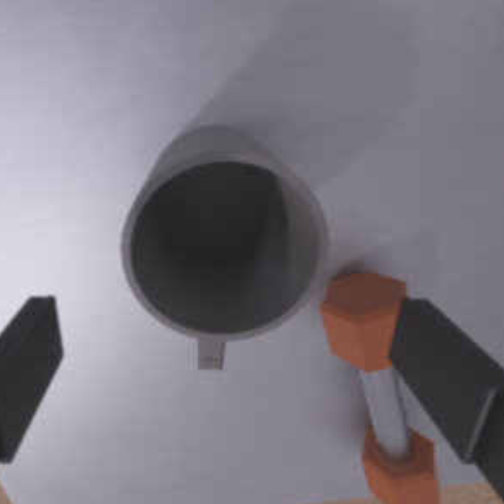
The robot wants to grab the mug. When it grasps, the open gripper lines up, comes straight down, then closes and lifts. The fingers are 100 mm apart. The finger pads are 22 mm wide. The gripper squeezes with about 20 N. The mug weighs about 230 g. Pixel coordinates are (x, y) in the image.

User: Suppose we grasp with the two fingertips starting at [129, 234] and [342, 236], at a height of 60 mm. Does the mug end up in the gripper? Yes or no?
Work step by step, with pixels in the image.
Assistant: Way in: clear.
The fingers overlap it by 33 mm from their tips.
Width at the pads: 78 mm
Once gripped, the pads press on it head-on.
Weight: about 230 g
Center of mass: [216, 223], 2 mm horizontally from the middle of where it's gripped
The pads can hold that.
Answer: Yes
